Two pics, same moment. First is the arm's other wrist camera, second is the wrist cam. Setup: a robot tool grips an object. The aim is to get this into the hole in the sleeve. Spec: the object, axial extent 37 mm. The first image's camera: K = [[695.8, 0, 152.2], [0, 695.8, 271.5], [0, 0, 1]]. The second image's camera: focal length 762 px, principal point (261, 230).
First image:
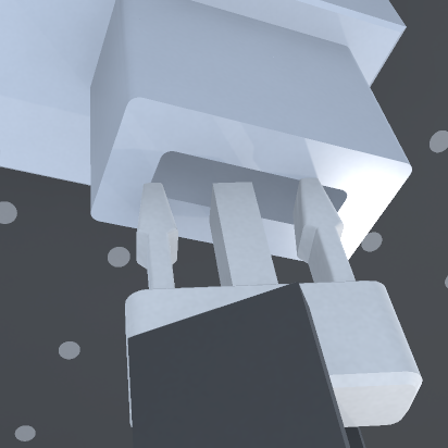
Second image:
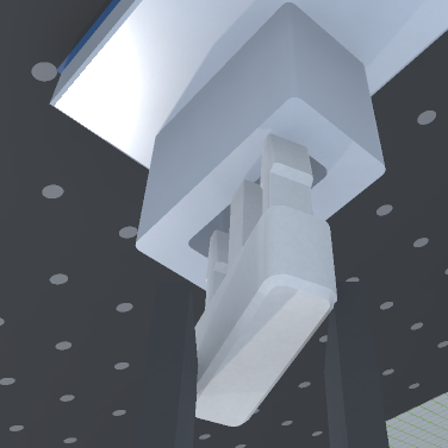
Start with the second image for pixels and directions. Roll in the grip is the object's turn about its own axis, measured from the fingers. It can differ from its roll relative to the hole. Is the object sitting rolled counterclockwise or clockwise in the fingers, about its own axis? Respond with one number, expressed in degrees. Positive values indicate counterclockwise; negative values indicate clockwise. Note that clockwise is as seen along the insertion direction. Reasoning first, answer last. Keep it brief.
Across its leading end, its midline runs from (237, 189) to (275, 202)
Square in the fingers, that would run from (235, 196) to (277, 196)
So it's rolled about 25° clockwise
Answer: -25
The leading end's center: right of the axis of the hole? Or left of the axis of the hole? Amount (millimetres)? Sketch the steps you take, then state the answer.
Leading end at (256, 196), hole at (255, 209)
Gap along the axis ≈ 0.1 mm
Pushed straight in, it lands at (256, 195)
Its miss has a component of 1.4 px right
Scale that way ≈ 5.71 px/mm
Offset = 1.4 / 5.71 = 0.2 mm
Answer: right, 0.2 mm
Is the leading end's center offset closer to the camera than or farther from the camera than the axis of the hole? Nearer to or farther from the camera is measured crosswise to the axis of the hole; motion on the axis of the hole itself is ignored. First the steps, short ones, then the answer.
The second image: leading end at (256, 196), hole at (255, 209)
The first image: leading end at (229, 199), hole at (249, 192)
Let g be the gap along the axis, d the offset away from the second image's camera, and s the offset to the right in the second image
s ≈ 0.2 mm
In the second image it looks -2.3 mm out along the axis: 0.64 g + 0.77 d = -2.3
In the first image it looks -3.1 mm across the axis (right is positive): 0.99 d - 0.12 s = -3.1
Solving: g = 0.1 mm, d = -3.1 mm
Answer: closer
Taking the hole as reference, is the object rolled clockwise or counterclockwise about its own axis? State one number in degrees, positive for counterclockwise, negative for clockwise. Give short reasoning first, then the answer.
Across its leading end, its midline runs from (237, 189) to (275, 202)
Matched to the hole, that would run from (240, 185) to (272, 206)
So it's rolled about 17° counterclockwise
Answer: +17
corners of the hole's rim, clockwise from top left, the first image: (164, 149), (351, 191), (324, 231), (146, 193)
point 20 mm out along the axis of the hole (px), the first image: (275, 292)
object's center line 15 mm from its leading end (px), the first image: (245, 272)
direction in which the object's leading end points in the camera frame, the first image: [-0.06, -0.72, 0.69]
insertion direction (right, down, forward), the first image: [-0.06, -0.72, 0.69]
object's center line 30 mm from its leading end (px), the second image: (255, 326)
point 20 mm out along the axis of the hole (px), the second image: (254, 290)
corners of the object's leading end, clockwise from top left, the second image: (268, 132), (308, 147), (245, 251), (209, 239)
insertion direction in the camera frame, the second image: [0.00, -0.66, 0.75]
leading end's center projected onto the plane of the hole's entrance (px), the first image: (229, 198)
